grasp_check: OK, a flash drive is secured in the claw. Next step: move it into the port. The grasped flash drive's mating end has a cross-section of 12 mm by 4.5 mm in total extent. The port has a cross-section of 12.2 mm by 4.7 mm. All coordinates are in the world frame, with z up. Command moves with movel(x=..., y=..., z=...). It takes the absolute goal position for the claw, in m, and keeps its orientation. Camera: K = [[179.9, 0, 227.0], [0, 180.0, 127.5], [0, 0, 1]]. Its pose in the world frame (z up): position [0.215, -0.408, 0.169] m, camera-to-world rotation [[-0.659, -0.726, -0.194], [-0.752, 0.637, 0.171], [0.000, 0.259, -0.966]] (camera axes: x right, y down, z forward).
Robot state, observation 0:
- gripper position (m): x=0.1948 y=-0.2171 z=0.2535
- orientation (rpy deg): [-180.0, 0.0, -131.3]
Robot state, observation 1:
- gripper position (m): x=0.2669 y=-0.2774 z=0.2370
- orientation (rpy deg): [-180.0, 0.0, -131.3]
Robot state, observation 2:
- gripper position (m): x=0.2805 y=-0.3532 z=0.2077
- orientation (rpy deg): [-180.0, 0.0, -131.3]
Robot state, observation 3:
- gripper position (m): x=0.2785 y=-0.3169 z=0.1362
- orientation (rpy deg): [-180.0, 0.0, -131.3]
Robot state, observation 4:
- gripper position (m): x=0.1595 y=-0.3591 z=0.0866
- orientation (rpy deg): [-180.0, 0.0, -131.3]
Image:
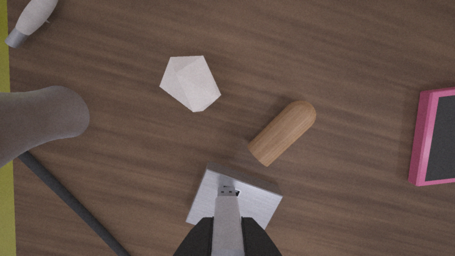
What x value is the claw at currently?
0.1595
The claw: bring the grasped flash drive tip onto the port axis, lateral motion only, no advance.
movel(x=0.1564, y=-0.3606, z=0.0866)
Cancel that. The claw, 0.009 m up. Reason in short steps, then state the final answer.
Now at x=0.1595 y=-0.3591 z=0.0866
Move by x=0.0000 y=0.0000 z=0.0090
x: 0.1595 + 0.0000 = 0.1595
y: -0.3591 + 0.0000 = -0.3591
z: 0.0866 + 0.0090 = 0.0956
Answer: movel(x=0.1595, y=-0.3591, z=0.0956)
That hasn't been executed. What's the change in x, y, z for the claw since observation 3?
x=-0.1190 y=-0.0422 z=-0.0496
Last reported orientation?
[-180.0, 0.0, -131.3]
